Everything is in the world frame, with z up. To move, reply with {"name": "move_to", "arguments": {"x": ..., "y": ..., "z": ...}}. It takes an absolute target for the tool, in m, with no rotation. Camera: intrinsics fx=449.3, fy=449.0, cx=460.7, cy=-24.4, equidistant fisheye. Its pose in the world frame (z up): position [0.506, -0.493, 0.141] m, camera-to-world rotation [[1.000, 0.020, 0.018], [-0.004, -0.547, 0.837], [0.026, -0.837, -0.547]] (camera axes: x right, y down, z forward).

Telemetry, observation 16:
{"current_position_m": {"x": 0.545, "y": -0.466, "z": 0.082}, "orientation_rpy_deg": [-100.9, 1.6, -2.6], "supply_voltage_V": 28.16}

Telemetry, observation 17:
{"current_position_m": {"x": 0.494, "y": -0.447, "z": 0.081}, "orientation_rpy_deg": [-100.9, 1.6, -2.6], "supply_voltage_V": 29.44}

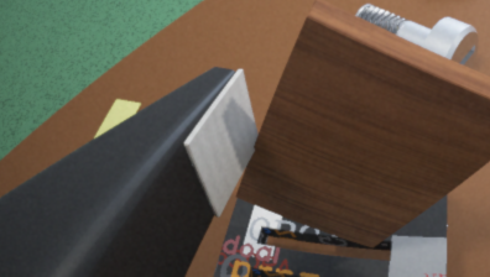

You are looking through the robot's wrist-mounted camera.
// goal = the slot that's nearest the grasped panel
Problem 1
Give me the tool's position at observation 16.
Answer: {"x": 0.545, "y": -0.466, "z": 0.082}

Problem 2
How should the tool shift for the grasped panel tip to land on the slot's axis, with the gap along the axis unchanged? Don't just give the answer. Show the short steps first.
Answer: Now at {"x": 0.494, "y": -0.447, "z": 0.081}
Move by {"x": 0.001, "y": -0.001, "z": 0.000}
x: 0.494 + 0.001 = 0.495
y: -0.447 - 0.001 = -0.448
z: 0.081 + 0.000 = 0.081
Answer: {"name": "move_to", "arguments": {"x": 0.495, "y": -0.448, "z": 0.081}}

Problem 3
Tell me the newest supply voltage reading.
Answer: 29.44 V
